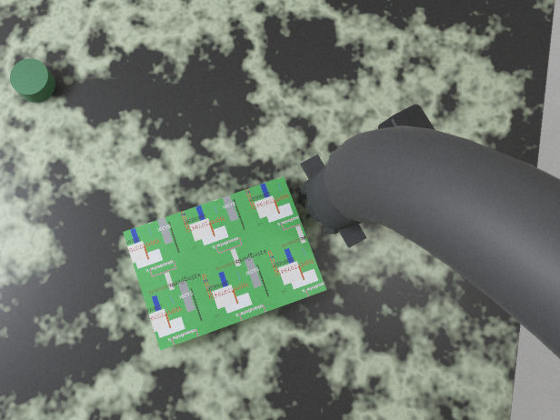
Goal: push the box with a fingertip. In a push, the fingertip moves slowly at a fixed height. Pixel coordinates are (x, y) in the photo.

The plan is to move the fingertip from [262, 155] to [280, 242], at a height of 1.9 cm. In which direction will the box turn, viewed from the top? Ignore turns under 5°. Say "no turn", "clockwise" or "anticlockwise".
clockwise

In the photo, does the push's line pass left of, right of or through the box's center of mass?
Right of it

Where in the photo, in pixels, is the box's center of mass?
[223, 260]

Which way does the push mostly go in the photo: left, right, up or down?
down
